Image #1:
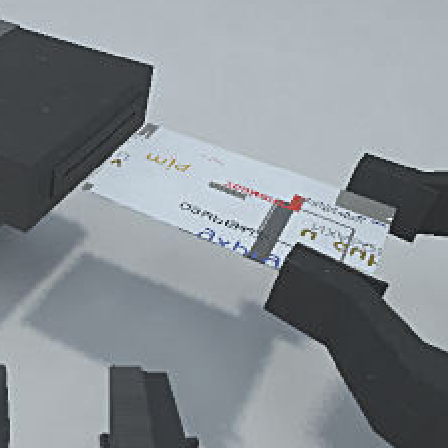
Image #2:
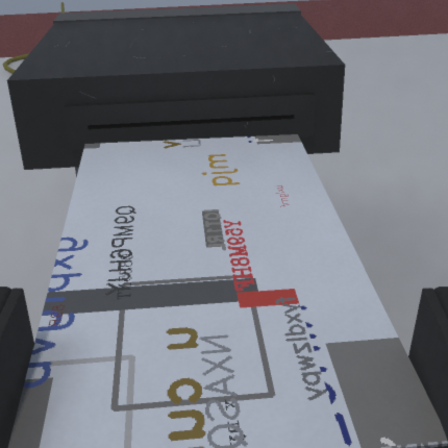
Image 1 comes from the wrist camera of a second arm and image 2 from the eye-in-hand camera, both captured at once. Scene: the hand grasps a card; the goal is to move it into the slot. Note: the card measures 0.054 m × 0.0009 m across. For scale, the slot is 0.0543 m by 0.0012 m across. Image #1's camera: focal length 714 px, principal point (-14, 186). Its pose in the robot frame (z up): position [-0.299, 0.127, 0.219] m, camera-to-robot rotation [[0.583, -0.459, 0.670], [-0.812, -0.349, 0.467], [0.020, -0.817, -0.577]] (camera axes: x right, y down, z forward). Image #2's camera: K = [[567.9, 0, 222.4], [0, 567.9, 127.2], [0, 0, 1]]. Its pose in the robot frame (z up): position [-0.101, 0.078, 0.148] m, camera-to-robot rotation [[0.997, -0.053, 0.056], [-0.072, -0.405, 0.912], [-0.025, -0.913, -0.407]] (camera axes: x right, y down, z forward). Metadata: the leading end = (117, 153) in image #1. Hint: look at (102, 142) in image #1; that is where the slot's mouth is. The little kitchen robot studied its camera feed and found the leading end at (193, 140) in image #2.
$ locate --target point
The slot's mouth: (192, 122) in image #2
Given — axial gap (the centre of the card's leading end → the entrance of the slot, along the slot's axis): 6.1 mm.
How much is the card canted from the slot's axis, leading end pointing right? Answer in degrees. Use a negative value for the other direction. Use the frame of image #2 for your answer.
-1.6

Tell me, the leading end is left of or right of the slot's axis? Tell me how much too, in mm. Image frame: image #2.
0.0 mm

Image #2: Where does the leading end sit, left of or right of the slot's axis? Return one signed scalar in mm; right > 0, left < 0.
0.0

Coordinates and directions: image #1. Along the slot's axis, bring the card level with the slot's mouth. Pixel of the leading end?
(101, 148)

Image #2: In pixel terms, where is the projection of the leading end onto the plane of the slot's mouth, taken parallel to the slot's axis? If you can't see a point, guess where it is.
(192, 130)

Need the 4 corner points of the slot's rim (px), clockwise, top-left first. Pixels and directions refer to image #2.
(91, 125), (290, 114), (290, 119), (92, 129)

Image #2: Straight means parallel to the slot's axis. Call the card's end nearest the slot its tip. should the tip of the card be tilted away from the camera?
yes

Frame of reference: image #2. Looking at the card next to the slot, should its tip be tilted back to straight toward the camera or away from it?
Its tip should be tilted back away from the camera.

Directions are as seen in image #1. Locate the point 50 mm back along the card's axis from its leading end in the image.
(260, 207)

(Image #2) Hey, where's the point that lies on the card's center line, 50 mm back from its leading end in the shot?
(208, 268)

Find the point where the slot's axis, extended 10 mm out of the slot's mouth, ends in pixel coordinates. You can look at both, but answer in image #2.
(193, 138)

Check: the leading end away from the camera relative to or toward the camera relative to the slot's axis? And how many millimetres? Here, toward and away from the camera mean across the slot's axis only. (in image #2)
Away, 2.4 mm

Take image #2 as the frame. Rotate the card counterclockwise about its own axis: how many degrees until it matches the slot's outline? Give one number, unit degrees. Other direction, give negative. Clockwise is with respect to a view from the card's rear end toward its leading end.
1.4

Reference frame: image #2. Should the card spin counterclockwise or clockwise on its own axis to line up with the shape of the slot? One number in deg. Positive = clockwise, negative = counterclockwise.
-1.4
